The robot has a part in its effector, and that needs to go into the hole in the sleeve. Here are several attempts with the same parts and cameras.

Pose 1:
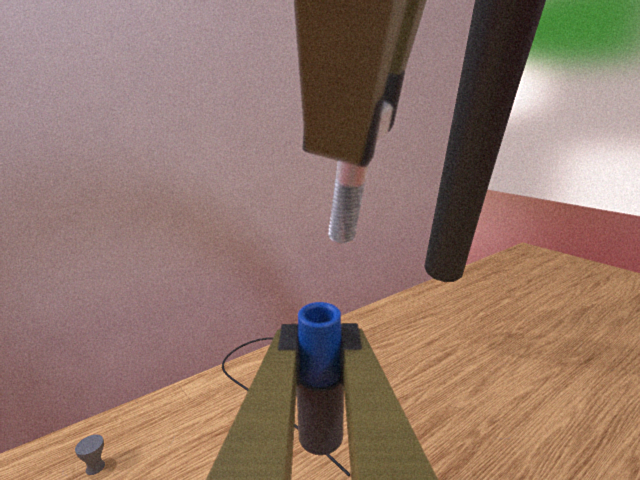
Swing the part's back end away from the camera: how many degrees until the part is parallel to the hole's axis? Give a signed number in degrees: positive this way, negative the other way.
16

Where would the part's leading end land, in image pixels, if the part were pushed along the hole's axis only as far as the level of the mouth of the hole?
[340, 312]

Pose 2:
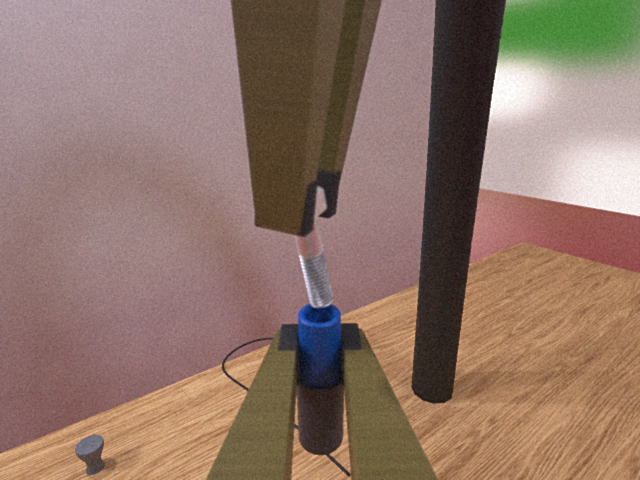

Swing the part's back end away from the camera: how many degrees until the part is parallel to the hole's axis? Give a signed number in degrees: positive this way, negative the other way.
5

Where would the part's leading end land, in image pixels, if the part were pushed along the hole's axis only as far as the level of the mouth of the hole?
[321, 303]

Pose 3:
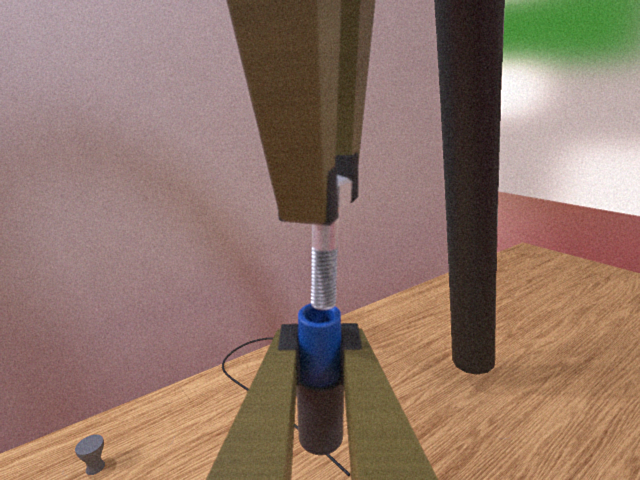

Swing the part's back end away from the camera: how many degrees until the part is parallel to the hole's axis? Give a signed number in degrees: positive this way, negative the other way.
-4

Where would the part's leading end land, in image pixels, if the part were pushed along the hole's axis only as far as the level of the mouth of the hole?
[323, 314]

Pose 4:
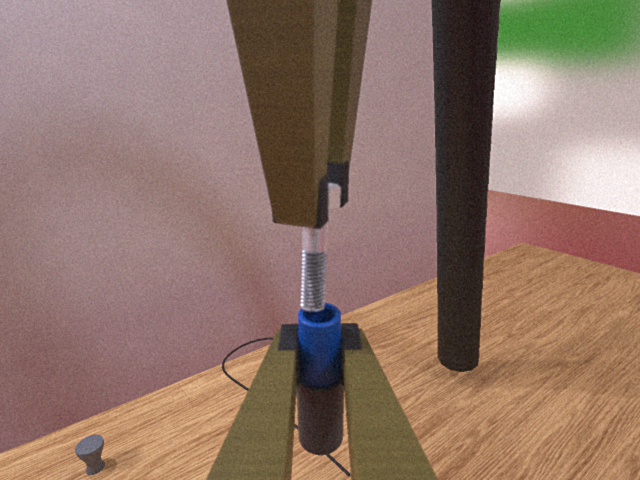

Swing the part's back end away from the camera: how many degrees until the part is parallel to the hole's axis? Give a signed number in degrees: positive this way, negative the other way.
-10

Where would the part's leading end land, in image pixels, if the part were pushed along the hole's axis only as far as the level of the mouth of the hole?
[312, 309]

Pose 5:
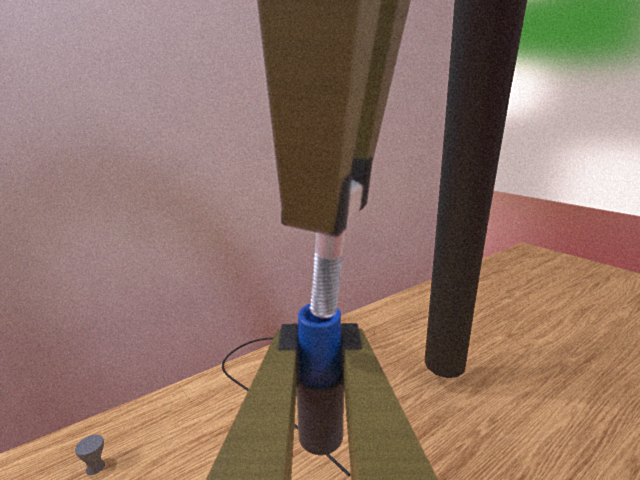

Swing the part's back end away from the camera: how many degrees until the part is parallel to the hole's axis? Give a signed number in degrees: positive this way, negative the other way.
2

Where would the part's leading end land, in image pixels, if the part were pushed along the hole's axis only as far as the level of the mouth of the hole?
[323, 325]

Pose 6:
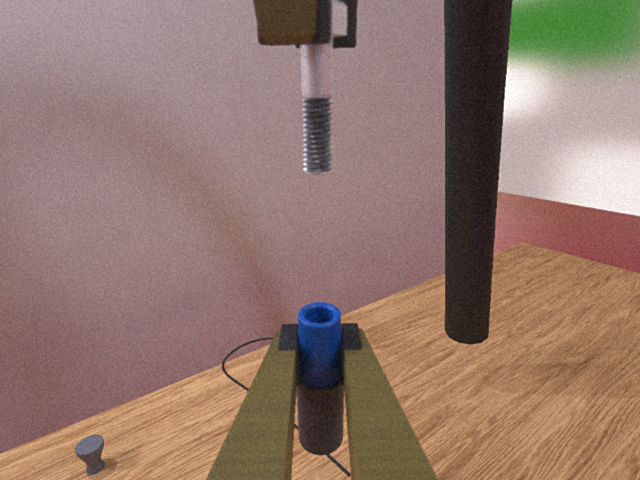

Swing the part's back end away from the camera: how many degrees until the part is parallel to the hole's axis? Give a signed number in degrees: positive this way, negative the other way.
0

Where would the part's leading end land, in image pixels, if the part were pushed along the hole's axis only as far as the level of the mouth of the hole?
[319, 313]

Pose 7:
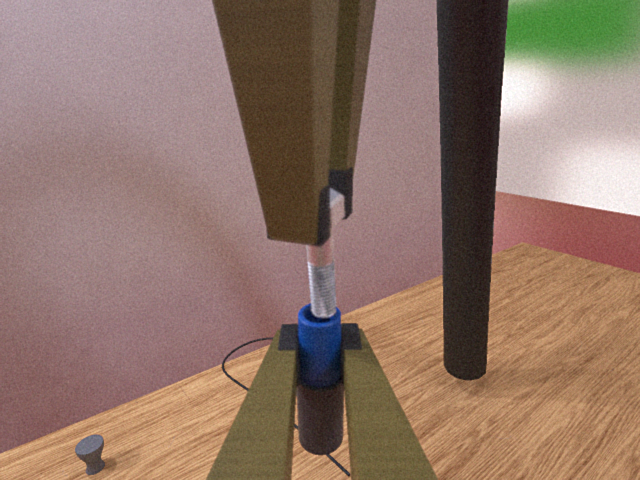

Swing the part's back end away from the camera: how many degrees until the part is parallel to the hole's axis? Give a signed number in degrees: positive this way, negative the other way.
7

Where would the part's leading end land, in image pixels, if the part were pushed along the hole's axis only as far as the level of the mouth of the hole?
[324, 314]

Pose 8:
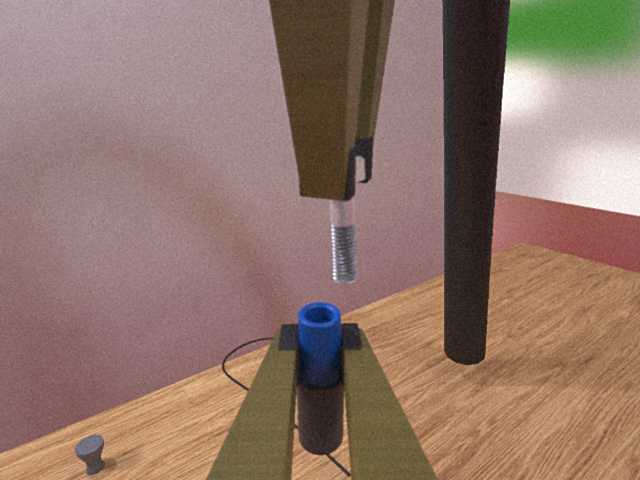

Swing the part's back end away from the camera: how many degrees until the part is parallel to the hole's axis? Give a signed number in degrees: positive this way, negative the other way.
-6

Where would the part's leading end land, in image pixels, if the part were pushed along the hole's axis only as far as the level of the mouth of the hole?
[344, 298]
